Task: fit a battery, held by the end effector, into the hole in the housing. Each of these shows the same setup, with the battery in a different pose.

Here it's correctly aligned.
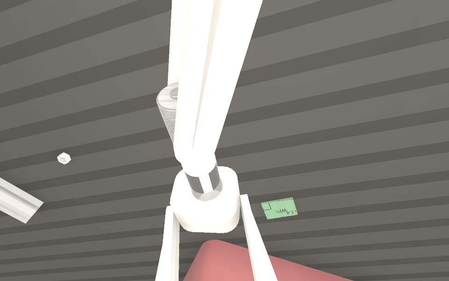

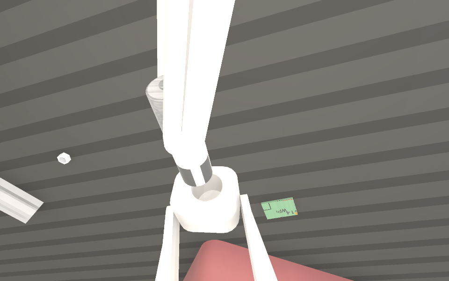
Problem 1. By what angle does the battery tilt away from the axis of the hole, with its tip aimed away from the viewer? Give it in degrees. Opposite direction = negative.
-0.9

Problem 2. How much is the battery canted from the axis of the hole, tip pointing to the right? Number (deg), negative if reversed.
0.3

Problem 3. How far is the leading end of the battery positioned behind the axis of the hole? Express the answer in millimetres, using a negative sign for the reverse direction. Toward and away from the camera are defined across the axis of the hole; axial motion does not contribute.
3.7

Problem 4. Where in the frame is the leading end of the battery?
(197, 173)

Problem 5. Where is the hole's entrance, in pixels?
(206, 185)
